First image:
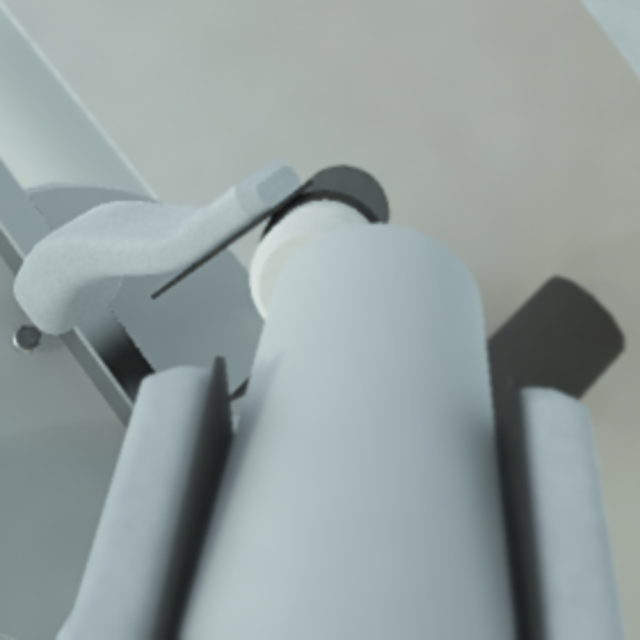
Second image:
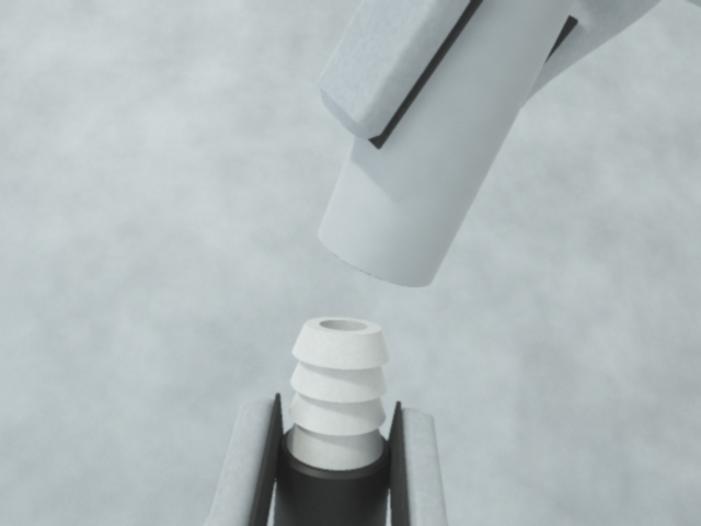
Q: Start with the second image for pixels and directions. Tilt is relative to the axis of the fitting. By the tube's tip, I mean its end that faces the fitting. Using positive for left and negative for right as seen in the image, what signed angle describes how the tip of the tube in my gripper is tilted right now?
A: 18.4°
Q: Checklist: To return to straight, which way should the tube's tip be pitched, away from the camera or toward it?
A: The tip should be pitched 16.4° toward the camera.
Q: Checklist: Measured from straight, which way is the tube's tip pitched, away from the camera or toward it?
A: The tip is pitched 16.4° away from the camera.
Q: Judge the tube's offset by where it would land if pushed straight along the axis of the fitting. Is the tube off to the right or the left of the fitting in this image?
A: The right
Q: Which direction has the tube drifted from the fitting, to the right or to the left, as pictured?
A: It has drifted to the right.
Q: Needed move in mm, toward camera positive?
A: 6.5 mm
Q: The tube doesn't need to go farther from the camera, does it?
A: No, it doesn't.
